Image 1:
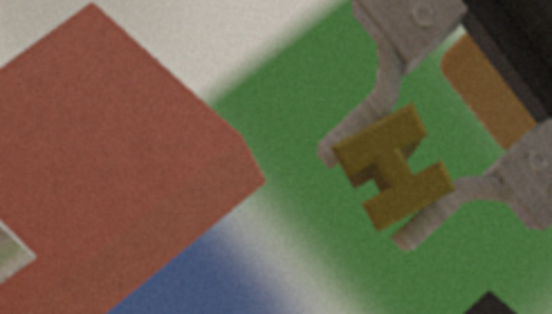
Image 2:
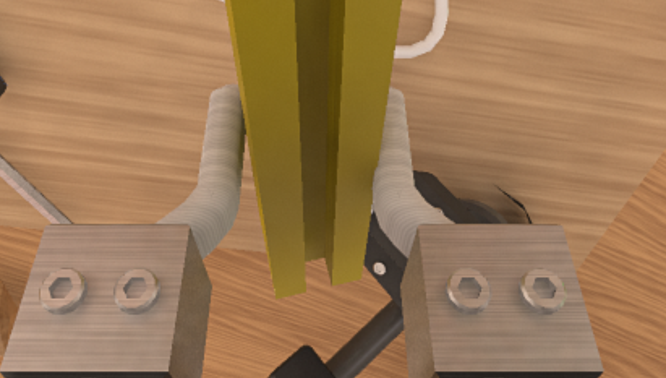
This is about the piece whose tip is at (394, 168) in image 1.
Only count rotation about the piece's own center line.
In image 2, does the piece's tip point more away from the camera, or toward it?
Away

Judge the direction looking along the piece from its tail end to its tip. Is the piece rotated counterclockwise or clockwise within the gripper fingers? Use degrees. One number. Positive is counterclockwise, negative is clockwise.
+14
